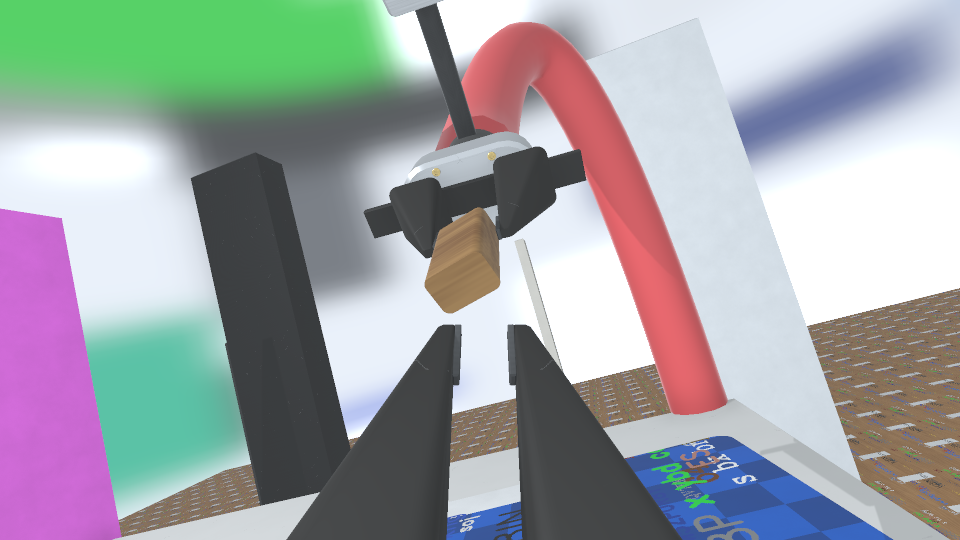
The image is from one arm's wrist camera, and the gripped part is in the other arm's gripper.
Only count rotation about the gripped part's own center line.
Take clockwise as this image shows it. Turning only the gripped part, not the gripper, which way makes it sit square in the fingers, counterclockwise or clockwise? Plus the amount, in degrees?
clockwise, 16.5°

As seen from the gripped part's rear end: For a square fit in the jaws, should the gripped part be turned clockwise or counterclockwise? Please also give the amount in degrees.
counterclockwise, 16.5°

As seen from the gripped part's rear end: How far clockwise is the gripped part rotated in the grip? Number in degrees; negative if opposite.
16.5

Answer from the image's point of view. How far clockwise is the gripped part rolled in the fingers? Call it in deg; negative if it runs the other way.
-16.5
